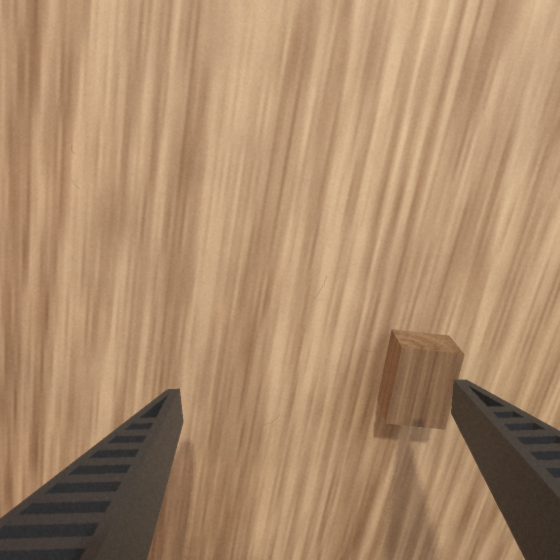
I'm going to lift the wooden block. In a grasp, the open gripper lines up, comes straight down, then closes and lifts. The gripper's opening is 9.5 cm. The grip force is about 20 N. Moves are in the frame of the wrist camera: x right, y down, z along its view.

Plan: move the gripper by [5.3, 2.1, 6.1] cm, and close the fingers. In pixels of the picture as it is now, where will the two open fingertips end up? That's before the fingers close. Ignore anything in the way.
[317, 416] and [515, 409]

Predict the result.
It's held firmly, and lifts cleanly.
